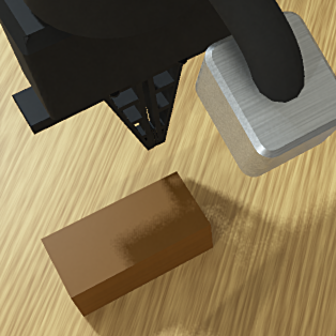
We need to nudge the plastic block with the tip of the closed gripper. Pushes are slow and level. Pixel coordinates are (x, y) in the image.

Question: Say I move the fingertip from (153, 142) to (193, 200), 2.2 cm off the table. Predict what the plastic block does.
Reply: It slides, and turns clockwise by about 20° (seen from above).
